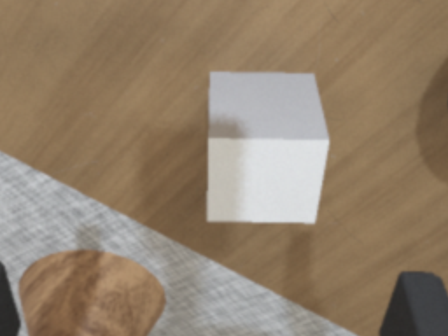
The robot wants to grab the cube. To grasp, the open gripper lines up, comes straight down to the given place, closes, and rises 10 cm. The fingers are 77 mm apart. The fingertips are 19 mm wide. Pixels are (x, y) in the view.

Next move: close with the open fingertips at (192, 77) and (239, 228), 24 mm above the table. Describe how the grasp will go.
It's held firmly, and lifts cleanly.
